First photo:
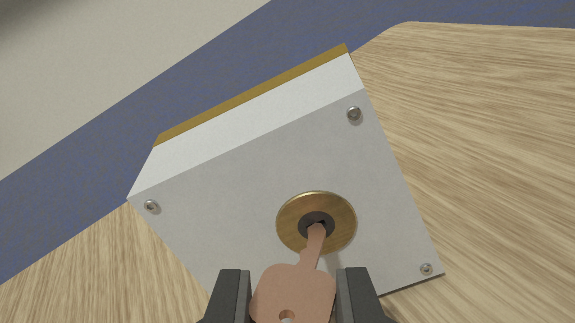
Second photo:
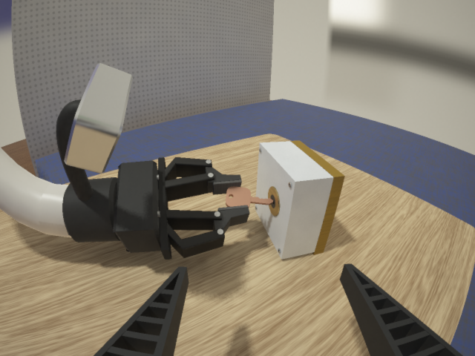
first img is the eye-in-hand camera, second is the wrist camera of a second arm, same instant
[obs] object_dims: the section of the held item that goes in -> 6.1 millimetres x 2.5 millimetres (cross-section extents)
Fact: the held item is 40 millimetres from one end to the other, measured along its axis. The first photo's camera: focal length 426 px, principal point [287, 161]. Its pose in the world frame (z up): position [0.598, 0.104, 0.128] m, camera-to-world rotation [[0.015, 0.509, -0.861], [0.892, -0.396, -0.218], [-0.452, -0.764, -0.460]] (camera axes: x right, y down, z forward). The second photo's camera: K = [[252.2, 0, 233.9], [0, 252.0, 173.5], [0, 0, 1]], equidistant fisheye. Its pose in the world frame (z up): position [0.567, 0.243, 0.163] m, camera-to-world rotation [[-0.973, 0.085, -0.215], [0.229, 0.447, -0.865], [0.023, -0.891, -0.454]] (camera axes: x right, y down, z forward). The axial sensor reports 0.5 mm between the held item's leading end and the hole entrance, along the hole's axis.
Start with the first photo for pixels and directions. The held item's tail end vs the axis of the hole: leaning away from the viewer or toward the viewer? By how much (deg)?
away, 2 degrees

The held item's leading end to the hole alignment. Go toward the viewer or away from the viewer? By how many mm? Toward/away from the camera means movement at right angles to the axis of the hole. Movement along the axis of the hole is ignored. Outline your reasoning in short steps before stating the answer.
The first photo: tip at [318, 225], hole at [316, 226]
The second photo: tip at [272, 201], hole at [272, 201]
Let g be the gap along the axis, d the offset away from the first photo's camera, and s the offset to the right in the first photo
s ≈ 0.7 mm
In the first photo it looks 0.0 mm out along the axis: 0.64 g + 0.77 d = 0.0
In the second photo it looks 0.2 mm out along the axis: 0.94 g + 0.28 d - 0.2 s = 0.2
Solving: g = 0.5 mm, d = -0.4 mm
Final answer: away, 0.4 mm

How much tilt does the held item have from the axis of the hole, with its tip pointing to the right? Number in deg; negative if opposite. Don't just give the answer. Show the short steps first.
Tip at [318, 225]
30 mm back along its center line: [293, 300]
If it were straight, that would be at [327, 299]
The difference has a component of 34.2 px to the left
At about 3.81 px/mm, that's 34.2 / 3.81 = 9.0 mm
Its tail end leans asin(9.0 / 30) = 17° that way, so its tip points to the right
Final answer: 17

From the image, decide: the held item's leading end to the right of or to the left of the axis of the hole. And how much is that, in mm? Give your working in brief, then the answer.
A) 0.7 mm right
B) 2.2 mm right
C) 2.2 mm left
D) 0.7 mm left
Tip at [318, 225], hole at [316, 226]
Gap along the axis ≈ 0.5 mm
Pushed straight in, it lands at [318, 224]
Its miss has a component of 2.3 px to the right
Scale that way ≈ 3.11 px/mm
Offset = 2.3 / 3.11 = 0.7 mm
Final answer: A

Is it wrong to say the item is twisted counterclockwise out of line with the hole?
Yes

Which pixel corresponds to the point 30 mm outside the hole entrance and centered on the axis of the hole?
[324, 299]

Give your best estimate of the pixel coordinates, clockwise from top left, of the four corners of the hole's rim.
[305, 226], [323, 219], [327, 225], [309, 232]

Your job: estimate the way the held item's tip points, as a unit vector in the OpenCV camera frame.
[0.28, -0.54, 0.79]

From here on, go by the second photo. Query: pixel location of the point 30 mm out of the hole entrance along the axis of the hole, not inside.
[239, 205]

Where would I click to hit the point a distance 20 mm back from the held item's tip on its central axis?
[249, 199]

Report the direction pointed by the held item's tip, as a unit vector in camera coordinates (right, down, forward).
[0.99, 0.12, -0.01]

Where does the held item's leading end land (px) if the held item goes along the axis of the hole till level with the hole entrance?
[273, 201]
